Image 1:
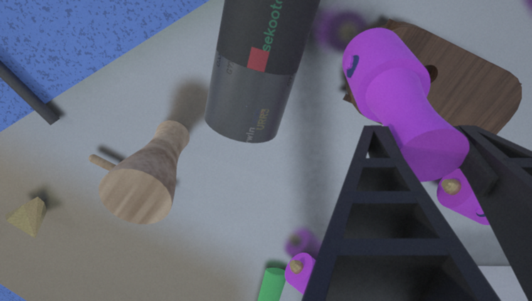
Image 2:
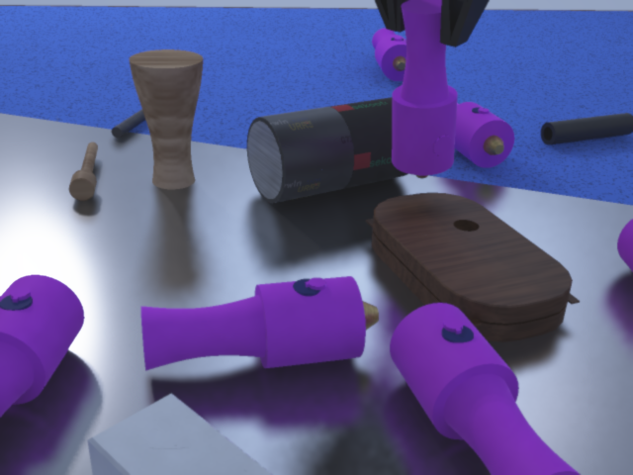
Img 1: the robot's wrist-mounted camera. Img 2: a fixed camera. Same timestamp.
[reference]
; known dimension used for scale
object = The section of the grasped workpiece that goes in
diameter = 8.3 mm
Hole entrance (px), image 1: (427, 75)
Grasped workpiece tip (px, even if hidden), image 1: (368, 51)
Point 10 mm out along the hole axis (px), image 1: (437, 83)
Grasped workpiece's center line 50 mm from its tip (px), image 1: (413, 127)
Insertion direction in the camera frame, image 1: [0.02, -0.53, 0.85]
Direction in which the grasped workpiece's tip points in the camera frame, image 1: [0.00, -0.65, 0.76]
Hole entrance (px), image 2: (466, 225)
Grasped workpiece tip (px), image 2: (422, 175)
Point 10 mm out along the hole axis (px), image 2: (470, 198)
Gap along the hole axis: 5.9 mm
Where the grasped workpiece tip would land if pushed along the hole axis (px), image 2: (420, 190)
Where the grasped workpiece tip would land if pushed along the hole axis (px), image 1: (364, 47)
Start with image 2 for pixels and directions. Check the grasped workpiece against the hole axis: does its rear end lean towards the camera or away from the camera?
Towards
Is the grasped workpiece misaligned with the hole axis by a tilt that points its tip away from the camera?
Yes
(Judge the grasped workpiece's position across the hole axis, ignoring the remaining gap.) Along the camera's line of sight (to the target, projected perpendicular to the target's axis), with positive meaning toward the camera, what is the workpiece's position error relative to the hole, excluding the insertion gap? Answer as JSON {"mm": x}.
{"mm": -24.4}
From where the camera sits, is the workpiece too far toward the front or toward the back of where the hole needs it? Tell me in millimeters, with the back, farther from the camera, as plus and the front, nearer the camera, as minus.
+24.4 mm
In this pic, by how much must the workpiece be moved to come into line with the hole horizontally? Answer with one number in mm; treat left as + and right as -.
-17.2 mm
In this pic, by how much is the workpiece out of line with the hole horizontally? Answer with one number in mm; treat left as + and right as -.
+17.2 mm
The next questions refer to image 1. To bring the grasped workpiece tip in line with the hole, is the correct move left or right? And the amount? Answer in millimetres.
Right, 27.7 mm
